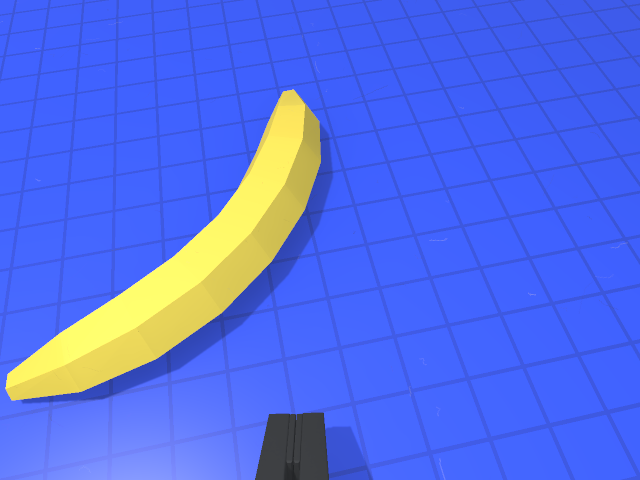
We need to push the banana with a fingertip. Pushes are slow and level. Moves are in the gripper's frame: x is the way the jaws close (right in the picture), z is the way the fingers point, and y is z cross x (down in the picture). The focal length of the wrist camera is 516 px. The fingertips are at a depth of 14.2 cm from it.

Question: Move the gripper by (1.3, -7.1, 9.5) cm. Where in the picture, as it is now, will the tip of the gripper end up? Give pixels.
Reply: (330, 126)

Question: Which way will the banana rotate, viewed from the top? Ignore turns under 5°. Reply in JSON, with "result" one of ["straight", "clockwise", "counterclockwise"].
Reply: {"result": "straight"}
